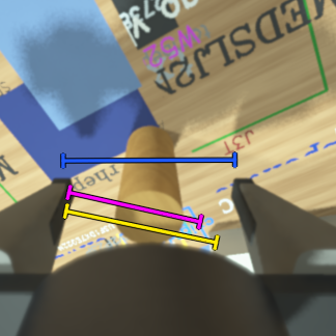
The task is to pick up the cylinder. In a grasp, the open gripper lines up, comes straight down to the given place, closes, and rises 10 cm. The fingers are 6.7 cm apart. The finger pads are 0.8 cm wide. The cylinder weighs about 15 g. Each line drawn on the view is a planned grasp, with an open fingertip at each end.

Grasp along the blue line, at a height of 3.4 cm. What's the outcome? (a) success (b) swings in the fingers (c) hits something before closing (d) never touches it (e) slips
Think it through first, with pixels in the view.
Open fingertips: [63, 160] and [234, 159]
Way in: clear.
The fingers overlap it by 2.1 cm from their tips.
Width at the pads: 2.1 cm
Once gripped, the pads press on it about 15° from head-on.
Weight: about 15 g
Center of mass: [149, 176], 1.0 cm horizontally from the middle of where it's gripped
The pads can hold that.
Answer: a
